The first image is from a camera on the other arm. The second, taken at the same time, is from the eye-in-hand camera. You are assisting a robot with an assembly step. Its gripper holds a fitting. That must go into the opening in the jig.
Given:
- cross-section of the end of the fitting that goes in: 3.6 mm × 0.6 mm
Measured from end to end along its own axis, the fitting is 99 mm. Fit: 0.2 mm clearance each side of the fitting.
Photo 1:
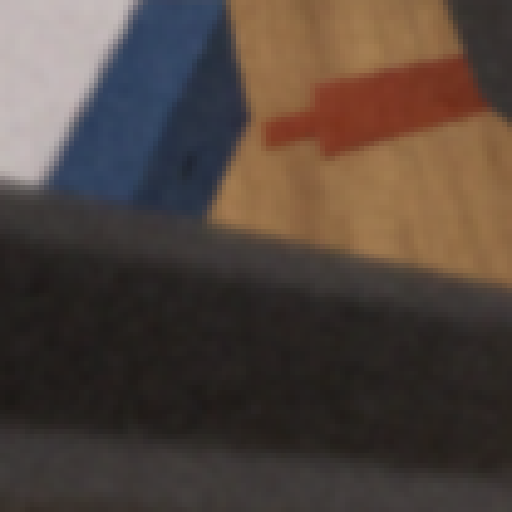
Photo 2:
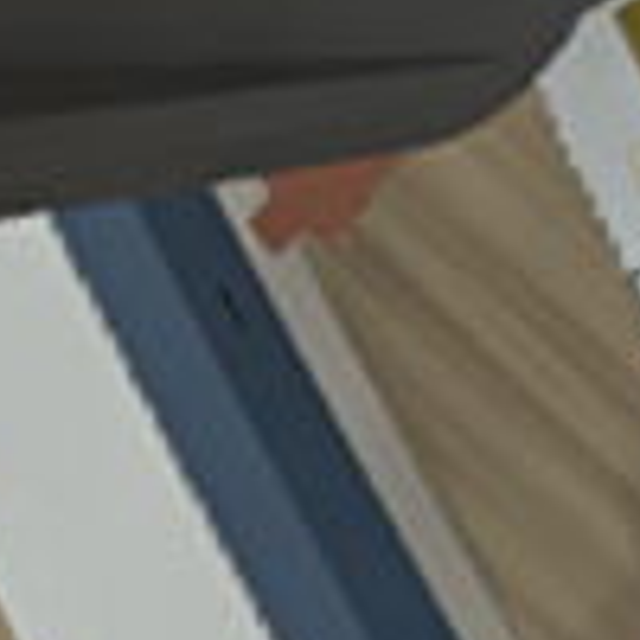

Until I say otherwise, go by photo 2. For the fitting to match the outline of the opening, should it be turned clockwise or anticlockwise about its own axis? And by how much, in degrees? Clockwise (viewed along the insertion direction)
Can't tell exactly from this view: probably between 23° clockwise and 12° anticlockwise. A closer look or another angle would help.
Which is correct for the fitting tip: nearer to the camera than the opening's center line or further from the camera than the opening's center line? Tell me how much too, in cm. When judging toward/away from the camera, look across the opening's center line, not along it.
0.07 cm nearer
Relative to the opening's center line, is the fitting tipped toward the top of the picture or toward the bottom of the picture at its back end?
up
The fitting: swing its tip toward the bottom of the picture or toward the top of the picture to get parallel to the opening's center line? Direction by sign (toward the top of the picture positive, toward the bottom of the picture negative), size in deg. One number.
14
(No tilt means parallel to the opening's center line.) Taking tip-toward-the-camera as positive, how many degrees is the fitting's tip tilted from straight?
-6 degrees
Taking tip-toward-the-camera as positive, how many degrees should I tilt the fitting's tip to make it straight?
6 degrees
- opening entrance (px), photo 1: (187, 168)
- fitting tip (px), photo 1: (263, 135)
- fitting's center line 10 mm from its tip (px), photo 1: (381, 106)
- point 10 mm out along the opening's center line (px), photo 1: (306, 168)
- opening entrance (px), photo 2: (232, 308)
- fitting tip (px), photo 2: (261, 240)
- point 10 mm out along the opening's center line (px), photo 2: (327, 246)
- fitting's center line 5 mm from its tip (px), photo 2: (296, 197)
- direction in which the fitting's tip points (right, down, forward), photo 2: [-0.58, 0.69, 0.43]
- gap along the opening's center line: 0.59 cm
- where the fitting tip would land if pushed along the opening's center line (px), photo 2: (206, 277)
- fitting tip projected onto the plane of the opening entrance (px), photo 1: (193, 135)
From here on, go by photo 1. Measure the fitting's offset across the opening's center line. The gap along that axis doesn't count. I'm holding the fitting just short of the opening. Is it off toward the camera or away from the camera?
It's off away from the camera.
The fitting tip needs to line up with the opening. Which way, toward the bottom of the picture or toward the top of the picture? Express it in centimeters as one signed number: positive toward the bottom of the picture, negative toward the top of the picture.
0.26
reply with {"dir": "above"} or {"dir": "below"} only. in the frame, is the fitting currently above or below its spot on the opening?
{"dir": "above"}
